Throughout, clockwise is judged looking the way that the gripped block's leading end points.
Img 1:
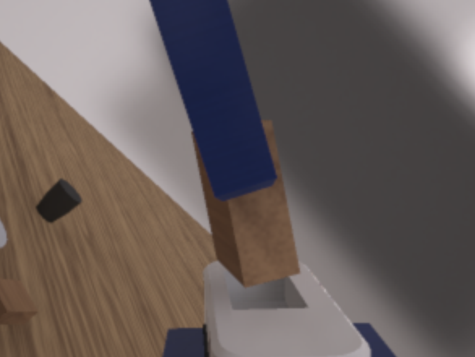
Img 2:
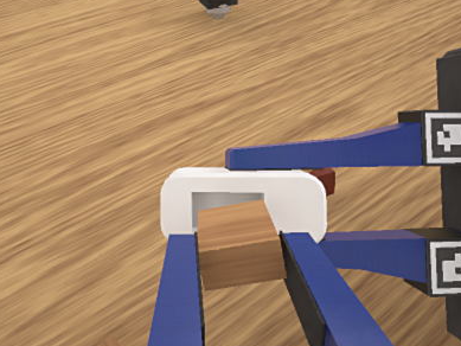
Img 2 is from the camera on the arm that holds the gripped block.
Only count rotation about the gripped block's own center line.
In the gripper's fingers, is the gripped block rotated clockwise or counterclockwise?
counterclockwise
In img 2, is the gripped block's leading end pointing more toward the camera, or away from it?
away
